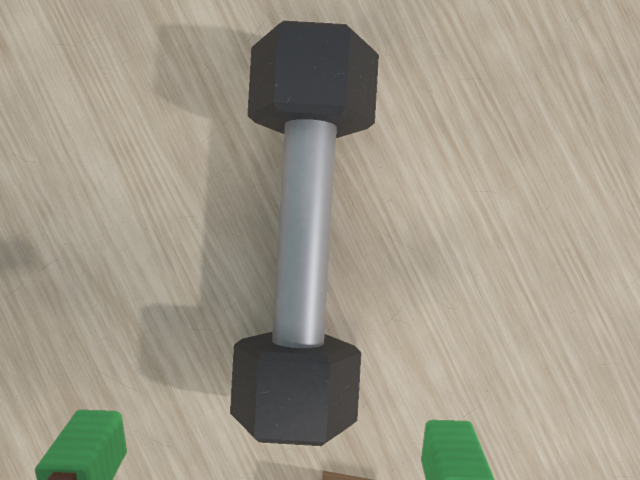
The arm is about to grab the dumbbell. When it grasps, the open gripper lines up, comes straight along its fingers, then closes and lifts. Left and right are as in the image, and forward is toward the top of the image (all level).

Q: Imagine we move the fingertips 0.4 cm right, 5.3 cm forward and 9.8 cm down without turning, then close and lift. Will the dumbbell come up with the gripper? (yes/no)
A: no

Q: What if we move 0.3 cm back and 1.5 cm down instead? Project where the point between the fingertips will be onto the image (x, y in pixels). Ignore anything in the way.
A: (279, 424)
